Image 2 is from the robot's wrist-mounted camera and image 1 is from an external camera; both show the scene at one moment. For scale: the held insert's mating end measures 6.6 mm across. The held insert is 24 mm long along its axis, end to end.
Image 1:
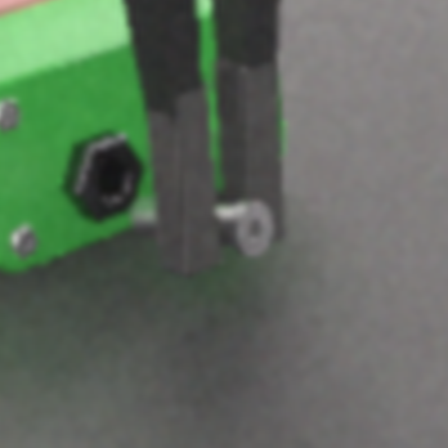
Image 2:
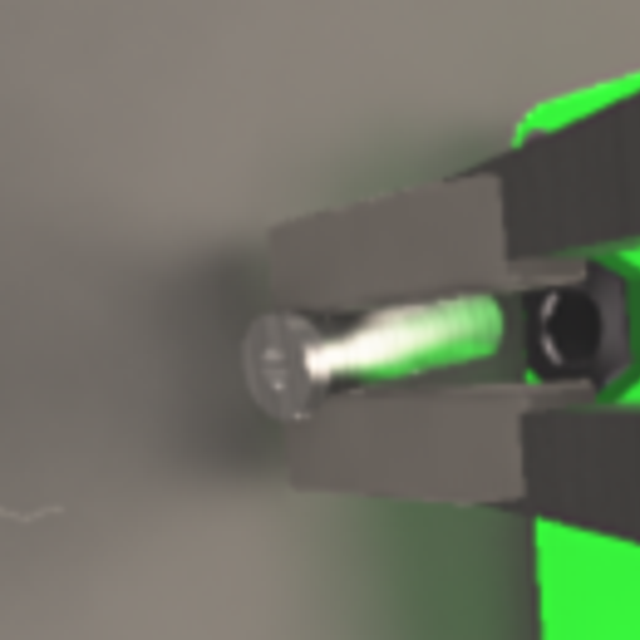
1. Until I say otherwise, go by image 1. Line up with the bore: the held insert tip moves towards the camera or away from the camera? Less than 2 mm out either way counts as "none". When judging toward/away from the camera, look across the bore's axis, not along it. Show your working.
Image 1: leading end at (144, 216), bore at (113, 179)
Image 2: leading end at (475, 322), bore at (571, 327)
Let g be the gap along the axis, d the offset away from image 1's camera, and s the offset downward in image 1
s ≈ 4.4 mm
In image 1 it looks 6.5 mm out along the axis: 0.69 g + 0.73 d = 6.5
In image 2 it looks -0.8 mm across the axis (down is positive): 0.89 d - 0.45 s = -0.8
Solving: g = 8.0 mm, d = 1.3 mm
So: none
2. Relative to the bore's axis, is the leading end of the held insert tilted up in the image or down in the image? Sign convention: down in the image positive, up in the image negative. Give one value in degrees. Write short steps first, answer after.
Leading end at (144, 216)
20 mm back along its center line: (235, 226)
If it were straight, that would be at (225, 240)
The difference has a component of 15.9 px up in the image
At about 6.0 px/mm, that's 15.9 / 6.0 = 2.6 mm
Its rear end leans asin(2.6 / 20) = 7° that way, so its leading end points down in the image
So: 7
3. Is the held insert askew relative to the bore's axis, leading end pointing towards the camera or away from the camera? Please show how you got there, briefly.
Leading end at (144, 216)
20 mm back along its center line: (235, 226)
If it were straight, that would be at (225, 240)
The difference has a component of 7.2 px away from the camera
At about 4.27 px/mm, that's 7.2 / 4.27 = 1.7 mm
Its rear end leans asin(1.7 / 20) = 5° that way, so its leading end points towards the camera
So: Towards
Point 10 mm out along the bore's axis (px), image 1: (153, 191)
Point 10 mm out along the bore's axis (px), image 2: (493, 329)
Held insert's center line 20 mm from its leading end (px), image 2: (314, 359)
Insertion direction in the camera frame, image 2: [0.81, -0.06, 0.58]
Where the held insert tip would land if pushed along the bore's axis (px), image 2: (537, 320)
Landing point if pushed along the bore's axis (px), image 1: (112, 206)
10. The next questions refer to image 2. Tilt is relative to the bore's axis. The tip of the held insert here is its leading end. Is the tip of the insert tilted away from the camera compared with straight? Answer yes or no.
yes
